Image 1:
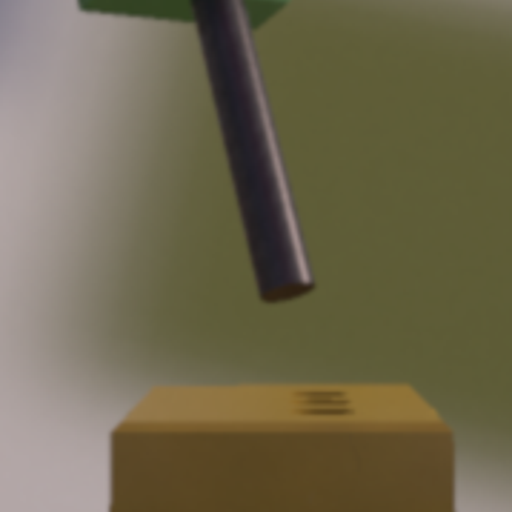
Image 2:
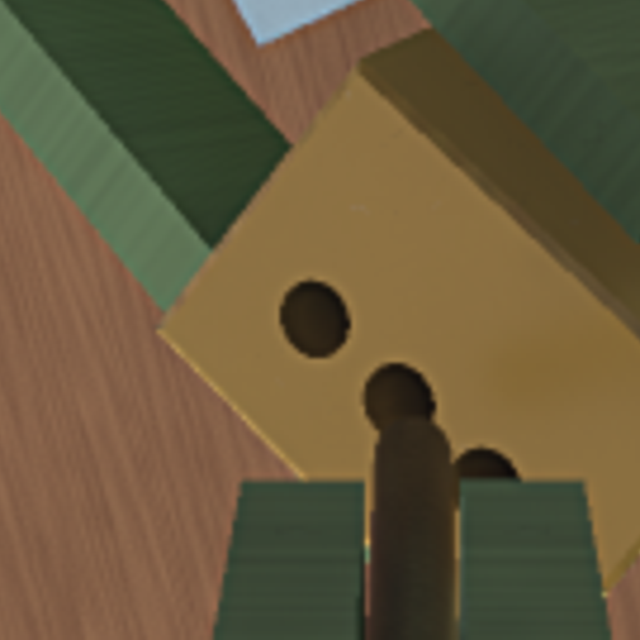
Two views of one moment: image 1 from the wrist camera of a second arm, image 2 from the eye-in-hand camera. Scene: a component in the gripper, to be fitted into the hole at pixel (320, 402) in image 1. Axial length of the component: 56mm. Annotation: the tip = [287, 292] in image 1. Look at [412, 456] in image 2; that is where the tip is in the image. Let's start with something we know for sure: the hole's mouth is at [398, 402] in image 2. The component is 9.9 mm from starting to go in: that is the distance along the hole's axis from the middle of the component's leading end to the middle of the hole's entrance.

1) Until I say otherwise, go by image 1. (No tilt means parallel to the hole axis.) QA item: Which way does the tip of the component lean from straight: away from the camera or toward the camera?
The tip leans 18° toward the camera.
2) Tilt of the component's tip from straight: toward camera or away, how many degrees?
Toward, 18°
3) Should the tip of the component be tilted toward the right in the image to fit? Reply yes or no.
no
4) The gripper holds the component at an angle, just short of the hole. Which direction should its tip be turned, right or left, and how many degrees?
Left, 13 degrees
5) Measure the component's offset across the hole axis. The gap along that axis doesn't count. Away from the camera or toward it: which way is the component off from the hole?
away
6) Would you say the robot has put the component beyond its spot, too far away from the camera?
Yes
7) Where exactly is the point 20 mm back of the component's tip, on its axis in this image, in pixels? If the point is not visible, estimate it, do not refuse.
[242, 105]
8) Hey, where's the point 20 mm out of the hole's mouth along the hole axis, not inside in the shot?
[318, 185]
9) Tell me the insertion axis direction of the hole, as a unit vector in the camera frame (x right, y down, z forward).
[0.00, 0.98, -0.18]
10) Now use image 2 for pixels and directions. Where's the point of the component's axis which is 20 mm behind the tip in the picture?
[412, 565]
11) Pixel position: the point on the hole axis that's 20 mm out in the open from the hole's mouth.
[286, 490]
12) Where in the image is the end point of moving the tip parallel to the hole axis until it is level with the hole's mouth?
[463, 414]
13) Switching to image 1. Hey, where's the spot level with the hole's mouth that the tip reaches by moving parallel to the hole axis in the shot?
[288, 398]
